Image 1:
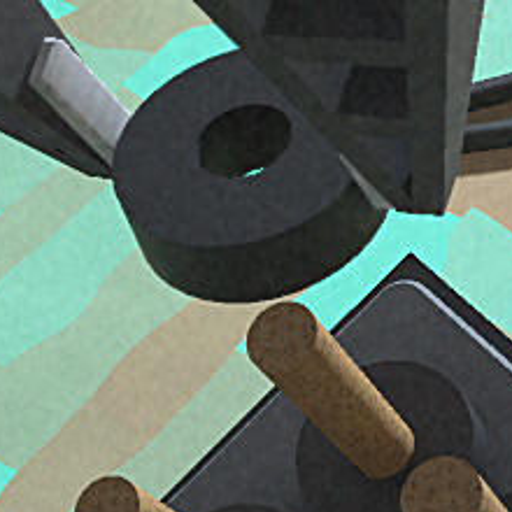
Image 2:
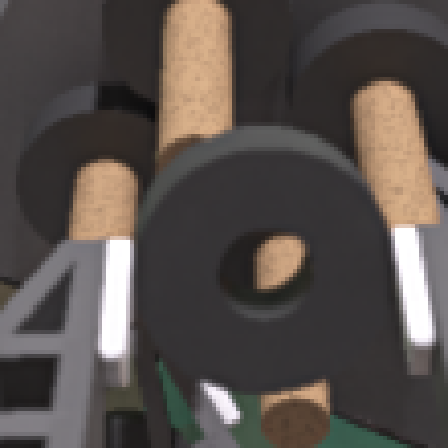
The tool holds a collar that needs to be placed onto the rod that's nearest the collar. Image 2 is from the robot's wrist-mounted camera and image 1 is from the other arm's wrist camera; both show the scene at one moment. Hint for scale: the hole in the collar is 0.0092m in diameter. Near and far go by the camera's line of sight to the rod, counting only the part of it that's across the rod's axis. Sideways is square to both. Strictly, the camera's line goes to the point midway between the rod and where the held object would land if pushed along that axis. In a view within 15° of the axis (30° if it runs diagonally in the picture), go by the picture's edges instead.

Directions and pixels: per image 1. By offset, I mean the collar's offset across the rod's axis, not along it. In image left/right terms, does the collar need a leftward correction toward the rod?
Yes
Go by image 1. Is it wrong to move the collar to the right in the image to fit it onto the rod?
Yes
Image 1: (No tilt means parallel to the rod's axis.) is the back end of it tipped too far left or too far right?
right
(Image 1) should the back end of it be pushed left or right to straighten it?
left
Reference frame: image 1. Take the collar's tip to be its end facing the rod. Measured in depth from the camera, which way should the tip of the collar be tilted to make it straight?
Away from the camera
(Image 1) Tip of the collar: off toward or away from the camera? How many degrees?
Toward, 5°
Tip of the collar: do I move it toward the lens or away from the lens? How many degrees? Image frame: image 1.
Away from the lens, 5°
